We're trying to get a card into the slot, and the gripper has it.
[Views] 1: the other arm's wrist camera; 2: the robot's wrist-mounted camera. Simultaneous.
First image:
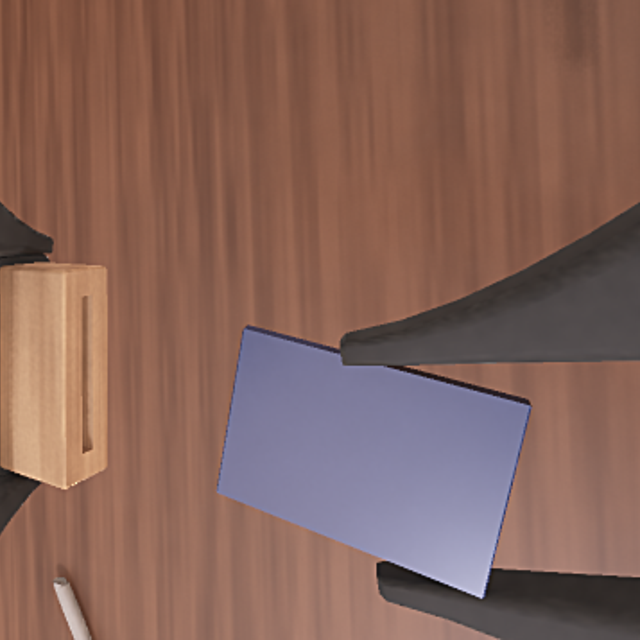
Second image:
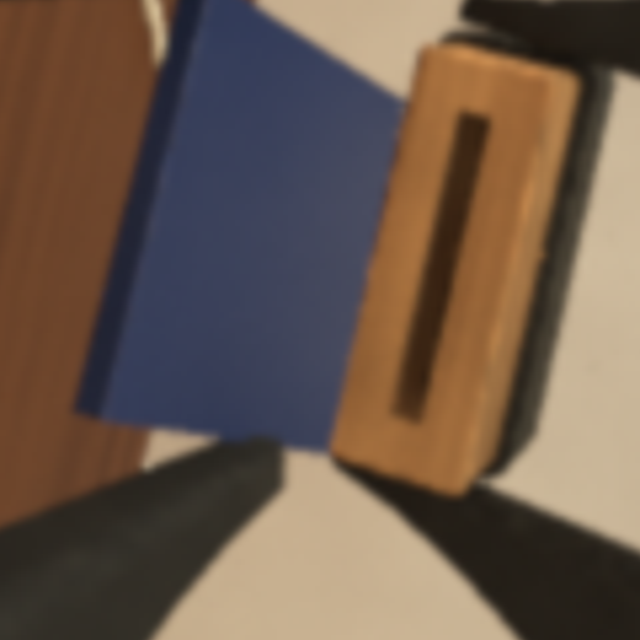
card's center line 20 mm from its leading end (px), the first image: (391, 462)
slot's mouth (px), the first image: (87, 373)
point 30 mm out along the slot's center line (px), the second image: (346, 310)
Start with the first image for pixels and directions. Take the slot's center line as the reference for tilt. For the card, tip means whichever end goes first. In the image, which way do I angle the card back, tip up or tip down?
Tip down
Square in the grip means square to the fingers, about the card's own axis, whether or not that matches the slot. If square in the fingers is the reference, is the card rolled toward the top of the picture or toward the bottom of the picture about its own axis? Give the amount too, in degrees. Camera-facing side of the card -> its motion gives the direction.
5 deg up
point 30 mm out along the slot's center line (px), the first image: (270, 408)
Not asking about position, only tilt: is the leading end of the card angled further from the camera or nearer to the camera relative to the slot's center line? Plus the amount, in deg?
13 deg nearer
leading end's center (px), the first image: (231, 409)
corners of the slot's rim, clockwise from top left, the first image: (81, 296), (92, 294), (93, 449), (82, 454)
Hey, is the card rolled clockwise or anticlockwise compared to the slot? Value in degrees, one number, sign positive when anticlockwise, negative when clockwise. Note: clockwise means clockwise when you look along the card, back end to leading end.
5
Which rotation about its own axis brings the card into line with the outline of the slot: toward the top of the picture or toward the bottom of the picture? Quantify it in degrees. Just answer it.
5 deg up
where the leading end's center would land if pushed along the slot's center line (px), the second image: (428, 242)
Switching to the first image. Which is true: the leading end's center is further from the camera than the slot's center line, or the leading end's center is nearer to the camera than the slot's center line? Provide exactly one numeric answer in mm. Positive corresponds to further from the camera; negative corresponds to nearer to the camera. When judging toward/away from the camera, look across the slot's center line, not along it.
1.8
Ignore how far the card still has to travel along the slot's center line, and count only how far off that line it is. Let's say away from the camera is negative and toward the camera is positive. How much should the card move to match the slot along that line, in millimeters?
+1.8 mm
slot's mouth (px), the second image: (440, 266)
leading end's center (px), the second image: (355, 271)
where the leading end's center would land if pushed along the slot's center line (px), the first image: (92, 381)
